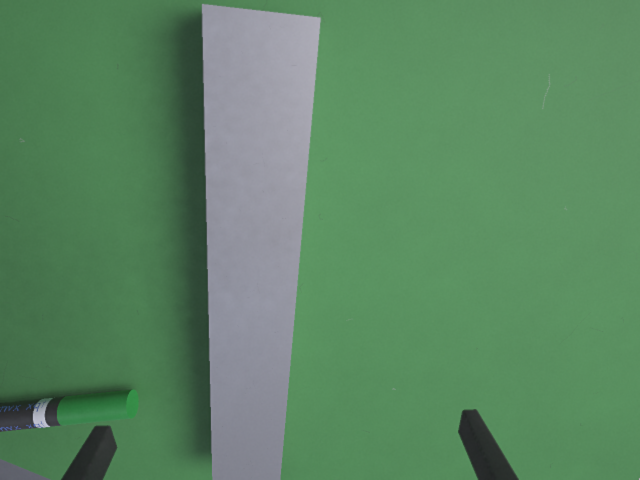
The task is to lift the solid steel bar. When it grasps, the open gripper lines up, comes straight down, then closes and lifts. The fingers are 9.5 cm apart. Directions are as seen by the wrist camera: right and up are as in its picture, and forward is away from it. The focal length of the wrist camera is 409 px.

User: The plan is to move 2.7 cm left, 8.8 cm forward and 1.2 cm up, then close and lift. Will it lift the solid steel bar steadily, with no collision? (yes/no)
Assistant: no

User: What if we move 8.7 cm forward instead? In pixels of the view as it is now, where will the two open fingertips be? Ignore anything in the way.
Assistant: (204, 350) and (399, 343)

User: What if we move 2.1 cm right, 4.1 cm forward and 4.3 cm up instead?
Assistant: (226, 267) and (478, 260)

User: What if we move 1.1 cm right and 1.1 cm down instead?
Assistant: (156, 478) and (500, 461)

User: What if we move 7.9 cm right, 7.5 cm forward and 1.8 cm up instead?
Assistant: (372, 316) and (576, 310)

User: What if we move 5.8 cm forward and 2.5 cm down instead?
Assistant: (185, 429) and (412, 419)

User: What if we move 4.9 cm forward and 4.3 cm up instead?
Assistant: (177, 266) and (418, 260)

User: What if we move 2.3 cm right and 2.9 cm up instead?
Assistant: (200, 330) and (543, 319)
